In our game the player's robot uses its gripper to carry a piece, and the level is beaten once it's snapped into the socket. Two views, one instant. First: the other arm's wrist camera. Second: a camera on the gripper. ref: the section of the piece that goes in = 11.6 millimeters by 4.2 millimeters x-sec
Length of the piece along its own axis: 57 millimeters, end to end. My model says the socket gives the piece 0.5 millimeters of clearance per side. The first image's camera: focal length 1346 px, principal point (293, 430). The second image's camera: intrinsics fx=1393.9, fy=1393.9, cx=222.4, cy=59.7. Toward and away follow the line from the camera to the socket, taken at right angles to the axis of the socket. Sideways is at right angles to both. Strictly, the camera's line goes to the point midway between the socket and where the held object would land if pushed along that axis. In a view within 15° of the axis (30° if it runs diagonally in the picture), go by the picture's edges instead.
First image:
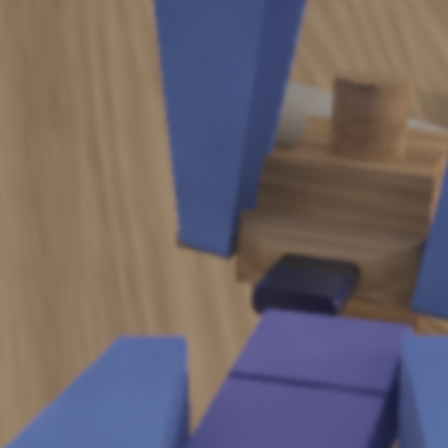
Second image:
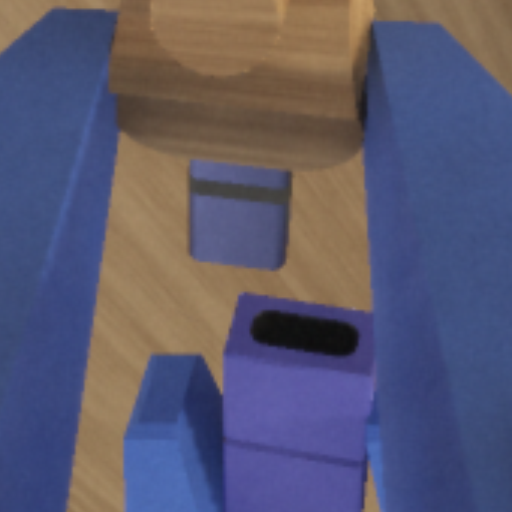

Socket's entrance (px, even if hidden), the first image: (337, 355)
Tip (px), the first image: (293, 306)
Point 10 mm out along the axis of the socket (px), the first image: (355, 317)
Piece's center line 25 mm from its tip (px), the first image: (335, 250)
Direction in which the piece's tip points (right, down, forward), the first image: [-0.24, 0.40, -0.88]
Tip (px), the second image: (237, 255)
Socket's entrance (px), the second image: (304, 333)
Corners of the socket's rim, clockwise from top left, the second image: (257, 308), (359, 325), (353, 358), (249, 341)
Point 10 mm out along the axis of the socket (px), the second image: (307, 274)
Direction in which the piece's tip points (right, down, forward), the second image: [-0.03, 0.86, 0.50]
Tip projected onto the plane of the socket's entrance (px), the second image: (236, 321)
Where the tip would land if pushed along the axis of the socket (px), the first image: (270, 347)

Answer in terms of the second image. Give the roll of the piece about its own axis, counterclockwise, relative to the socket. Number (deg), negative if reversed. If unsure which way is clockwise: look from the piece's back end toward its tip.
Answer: 2

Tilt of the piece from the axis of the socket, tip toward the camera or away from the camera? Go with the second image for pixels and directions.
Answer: Toward

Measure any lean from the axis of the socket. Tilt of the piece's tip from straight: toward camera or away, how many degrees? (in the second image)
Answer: Toward, 7°

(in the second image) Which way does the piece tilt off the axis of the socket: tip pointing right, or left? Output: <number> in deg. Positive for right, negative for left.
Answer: -1

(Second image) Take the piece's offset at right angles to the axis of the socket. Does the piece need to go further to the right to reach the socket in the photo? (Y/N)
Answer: Y

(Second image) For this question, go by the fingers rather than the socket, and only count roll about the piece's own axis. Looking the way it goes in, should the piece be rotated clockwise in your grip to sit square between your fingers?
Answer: No

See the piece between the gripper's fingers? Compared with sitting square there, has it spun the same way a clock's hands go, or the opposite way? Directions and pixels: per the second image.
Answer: It has spun the same way as a clock's hands, by 8°.

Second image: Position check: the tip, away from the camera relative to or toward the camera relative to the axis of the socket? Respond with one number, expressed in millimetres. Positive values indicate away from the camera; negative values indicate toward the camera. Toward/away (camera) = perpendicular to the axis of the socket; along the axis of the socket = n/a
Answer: 1.4

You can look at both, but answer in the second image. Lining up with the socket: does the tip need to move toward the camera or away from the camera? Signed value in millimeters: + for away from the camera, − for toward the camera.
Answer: -1.4
